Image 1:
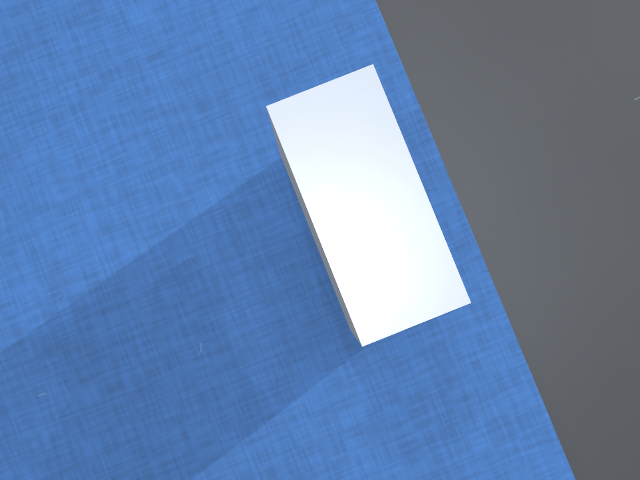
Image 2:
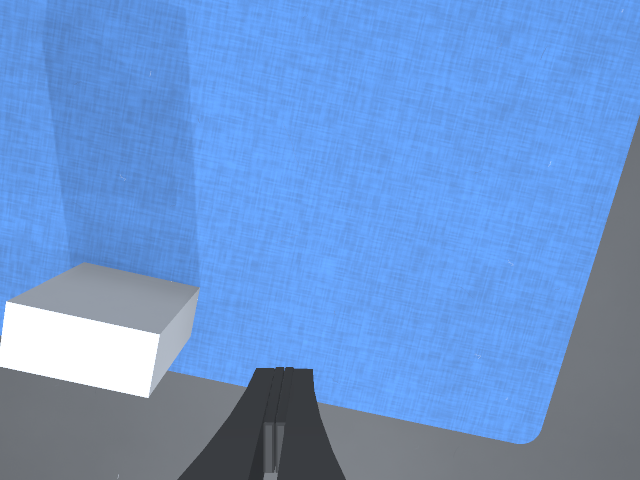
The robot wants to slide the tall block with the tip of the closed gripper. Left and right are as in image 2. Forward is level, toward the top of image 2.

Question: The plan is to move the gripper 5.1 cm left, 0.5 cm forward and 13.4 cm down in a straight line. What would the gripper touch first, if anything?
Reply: Nothing
